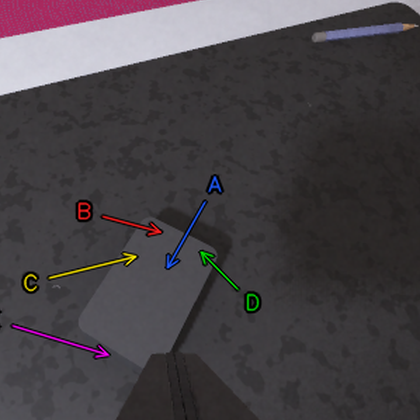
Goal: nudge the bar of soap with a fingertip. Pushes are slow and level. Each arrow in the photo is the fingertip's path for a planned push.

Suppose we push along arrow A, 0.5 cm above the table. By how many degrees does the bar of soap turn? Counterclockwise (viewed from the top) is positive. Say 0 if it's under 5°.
0
